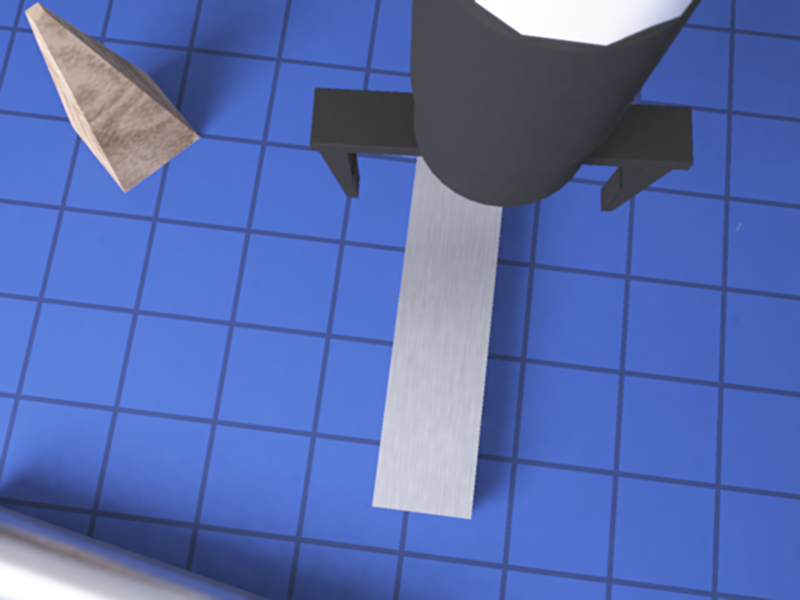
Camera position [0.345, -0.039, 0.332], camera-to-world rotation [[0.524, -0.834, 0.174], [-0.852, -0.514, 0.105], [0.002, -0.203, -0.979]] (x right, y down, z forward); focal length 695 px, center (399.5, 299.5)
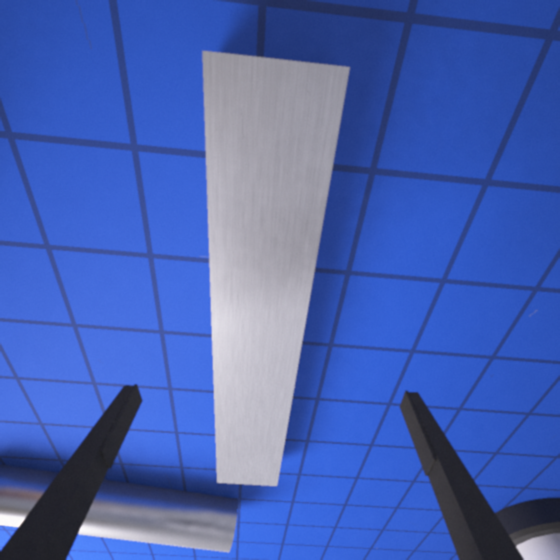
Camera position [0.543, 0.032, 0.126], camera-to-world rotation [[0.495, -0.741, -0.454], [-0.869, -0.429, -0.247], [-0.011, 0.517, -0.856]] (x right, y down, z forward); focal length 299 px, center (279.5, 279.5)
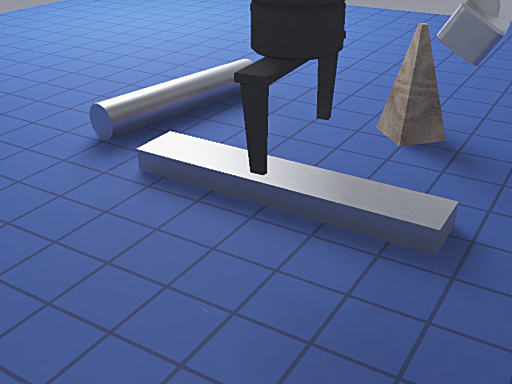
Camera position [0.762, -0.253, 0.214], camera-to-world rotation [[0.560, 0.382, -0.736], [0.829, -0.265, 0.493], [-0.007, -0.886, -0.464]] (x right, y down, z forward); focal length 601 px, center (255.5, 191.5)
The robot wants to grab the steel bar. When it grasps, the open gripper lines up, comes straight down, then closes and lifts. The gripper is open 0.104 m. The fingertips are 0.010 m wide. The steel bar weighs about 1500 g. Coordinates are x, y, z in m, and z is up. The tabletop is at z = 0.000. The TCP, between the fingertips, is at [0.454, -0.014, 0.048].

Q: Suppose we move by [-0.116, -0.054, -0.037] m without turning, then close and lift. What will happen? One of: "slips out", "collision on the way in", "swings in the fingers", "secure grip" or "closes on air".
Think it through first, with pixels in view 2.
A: Open fingertips: [189, 466] and [333, 469]
Their height above the table: 0.011 m
Way in: clear.
The fingers overlap it by 0.007 m from their tips.
Width at the pads: 0.042 m
Once gripped, the pads press on it head-on.
Weight: about 1500 g
Center of mass: [257, 348], 0.116 m horizontally from the middle of where it's gripped
That's more twist than the pads can resist.
Answer: swings in the fingers
